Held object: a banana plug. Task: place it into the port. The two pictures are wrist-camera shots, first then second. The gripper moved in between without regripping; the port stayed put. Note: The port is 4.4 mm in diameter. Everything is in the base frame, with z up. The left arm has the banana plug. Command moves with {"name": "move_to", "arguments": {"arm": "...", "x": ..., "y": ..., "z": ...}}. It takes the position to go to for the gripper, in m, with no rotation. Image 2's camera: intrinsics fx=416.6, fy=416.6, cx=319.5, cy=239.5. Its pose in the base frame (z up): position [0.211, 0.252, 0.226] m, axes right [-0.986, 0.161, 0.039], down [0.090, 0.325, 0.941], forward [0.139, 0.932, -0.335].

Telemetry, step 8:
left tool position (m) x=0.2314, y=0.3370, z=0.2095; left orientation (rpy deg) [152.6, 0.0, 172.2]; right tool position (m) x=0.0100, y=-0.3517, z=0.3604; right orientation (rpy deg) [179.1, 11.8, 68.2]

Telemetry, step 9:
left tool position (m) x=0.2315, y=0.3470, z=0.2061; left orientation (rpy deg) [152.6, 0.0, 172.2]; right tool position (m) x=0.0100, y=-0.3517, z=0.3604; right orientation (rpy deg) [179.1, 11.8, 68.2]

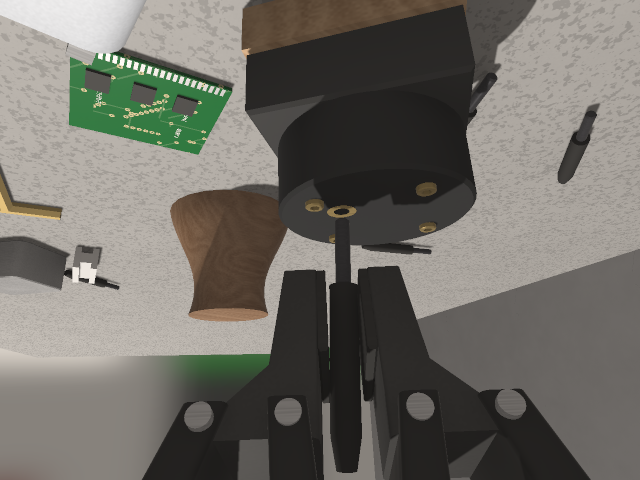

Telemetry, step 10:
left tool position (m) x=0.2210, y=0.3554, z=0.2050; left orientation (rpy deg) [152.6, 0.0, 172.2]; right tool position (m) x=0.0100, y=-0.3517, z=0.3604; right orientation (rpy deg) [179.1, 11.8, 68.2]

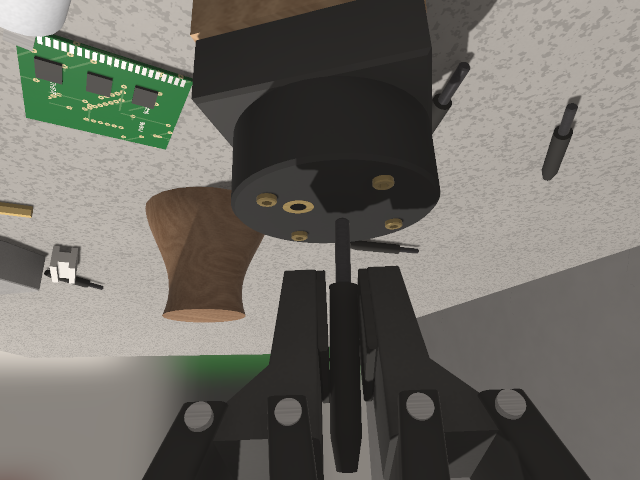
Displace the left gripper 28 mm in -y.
{"name": "move_to", "arguments": {"arm": "left", "x": 0.2210, "y": 0.3274, "z": 0.2050}}
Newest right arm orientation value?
[179.1, 11.8, 68.2]
